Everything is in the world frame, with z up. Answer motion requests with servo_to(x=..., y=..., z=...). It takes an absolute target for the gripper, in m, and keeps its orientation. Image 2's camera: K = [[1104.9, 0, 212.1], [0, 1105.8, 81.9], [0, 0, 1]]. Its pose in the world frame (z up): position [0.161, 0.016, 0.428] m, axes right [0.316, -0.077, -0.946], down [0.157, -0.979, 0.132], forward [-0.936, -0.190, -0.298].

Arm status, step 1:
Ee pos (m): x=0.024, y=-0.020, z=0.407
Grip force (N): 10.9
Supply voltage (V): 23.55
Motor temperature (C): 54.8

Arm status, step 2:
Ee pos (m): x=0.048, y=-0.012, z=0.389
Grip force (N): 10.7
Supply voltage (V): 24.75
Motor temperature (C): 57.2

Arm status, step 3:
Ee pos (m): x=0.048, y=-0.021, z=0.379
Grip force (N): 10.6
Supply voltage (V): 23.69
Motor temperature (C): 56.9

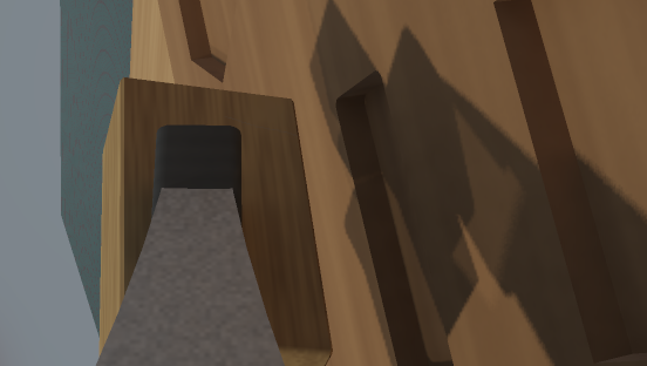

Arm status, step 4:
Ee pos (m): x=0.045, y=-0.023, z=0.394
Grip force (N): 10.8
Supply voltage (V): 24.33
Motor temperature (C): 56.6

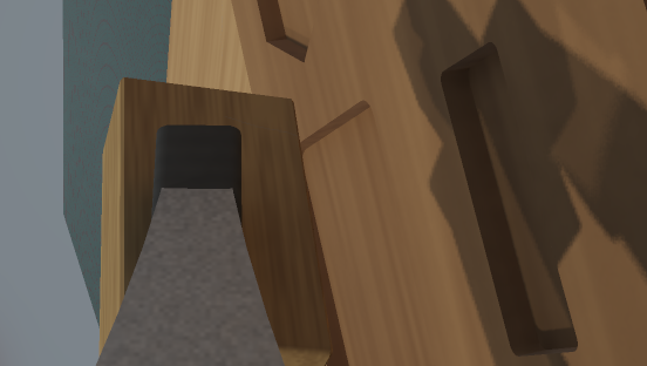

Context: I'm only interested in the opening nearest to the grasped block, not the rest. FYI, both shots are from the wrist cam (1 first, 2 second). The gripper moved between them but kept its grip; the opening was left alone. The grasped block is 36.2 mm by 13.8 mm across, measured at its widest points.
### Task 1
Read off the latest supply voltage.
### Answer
24.33 V
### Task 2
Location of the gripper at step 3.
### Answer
x=0.048, y=-0.021, z=0.379
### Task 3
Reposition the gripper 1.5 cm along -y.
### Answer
servo_to(x=0.045, y=-0.038, z=0.394)
